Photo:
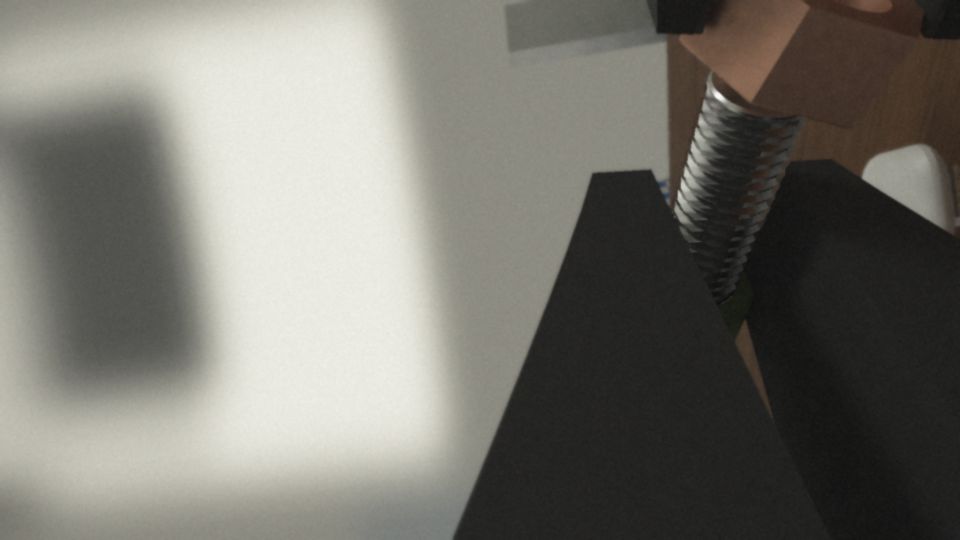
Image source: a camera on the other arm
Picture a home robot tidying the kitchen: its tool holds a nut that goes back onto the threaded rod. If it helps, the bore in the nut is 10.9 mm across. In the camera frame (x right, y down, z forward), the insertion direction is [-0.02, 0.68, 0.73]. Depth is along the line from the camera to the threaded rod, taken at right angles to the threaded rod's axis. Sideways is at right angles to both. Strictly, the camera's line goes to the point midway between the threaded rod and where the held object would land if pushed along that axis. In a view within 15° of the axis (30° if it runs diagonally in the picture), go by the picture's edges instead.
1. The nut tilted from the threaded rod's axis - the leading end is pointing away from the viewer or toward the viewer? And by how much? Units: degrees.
Toward, 9 deg

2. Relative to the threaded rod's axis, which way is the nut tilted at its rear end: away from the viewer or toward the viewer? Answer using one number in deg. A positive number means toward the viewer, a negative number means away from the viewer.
-9

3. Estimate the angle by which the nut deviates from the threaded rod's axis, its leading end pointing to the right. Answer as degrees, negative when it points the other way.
-12

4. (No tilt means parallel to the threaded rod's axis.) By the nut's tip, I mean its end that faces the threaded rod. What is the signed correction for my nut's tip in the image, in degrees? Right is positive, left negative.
12°

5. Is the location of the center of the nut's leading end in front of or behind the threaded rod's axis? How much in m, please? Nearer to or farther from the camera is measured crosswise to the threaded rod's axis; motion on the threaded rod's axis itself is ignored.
In front, 0.001 m

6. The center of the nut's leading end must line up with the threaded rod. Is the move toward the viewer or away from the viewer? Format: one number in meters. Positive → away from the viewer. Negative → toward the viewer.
+0.001
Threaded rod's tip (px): (761, 84)
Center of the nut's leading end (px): (772, 68)
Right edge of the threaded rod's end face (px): (814, 97)
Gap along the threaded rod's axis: 0.003 m
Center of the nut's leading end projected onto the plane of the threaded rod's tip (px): (763, 93)
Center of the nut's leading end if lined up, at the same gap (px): (769, 59)
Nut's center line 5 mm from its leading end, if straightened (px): (790, 15)
